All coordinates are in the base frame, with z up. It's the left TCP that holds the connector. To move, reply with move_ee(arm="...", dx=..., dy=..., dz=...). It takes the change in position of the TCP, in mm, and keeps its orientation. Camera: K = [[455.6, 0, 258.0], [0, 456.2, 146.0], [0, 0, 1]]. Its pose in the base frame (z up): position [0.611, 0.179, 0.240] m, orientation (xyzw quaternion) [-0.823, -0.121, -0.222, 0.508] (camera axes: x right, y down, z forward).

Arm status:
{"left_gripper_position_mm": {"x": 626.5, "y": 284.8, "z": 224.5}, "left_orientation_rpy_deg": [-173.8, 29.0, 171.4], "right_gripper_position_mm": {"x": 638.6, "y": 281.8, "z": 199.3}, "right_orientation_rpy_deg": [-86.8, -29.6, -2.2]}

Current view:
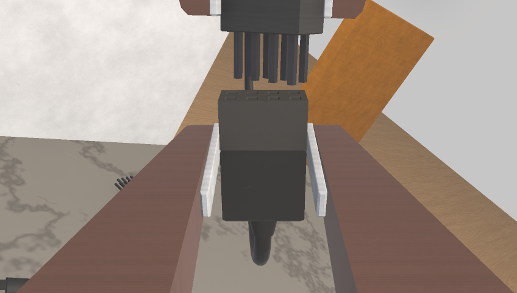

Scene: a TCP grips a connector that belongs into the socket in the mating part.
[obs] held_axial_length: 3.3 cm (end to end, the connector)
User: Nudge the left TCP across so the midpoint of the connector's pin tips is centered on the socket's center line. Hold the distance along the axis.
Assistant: move_ee(arm="left", dx=-1.6, dy=-1.6, dz=-0.7)
